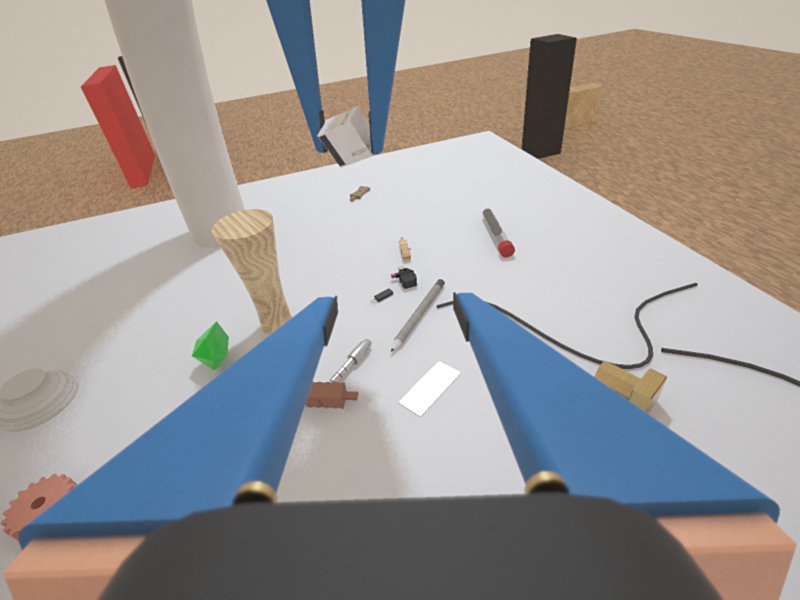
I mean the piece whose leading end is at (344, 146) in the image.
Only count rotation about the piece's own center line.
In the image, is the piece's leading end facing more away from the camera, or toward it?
Toward

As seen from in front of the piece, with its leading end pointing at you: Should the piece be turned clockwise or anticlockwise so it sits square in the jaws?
Clockwise

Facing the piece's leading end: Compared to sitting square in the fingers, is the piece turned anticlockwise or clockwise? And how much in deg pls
21 deg anticlockwise

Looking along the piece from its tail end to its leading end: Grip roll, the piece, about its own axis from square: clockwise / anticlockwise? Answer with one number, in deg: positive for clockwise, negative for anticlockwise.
+21

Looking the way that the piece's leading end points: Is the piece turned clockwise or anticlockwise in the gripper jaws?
Clockwise
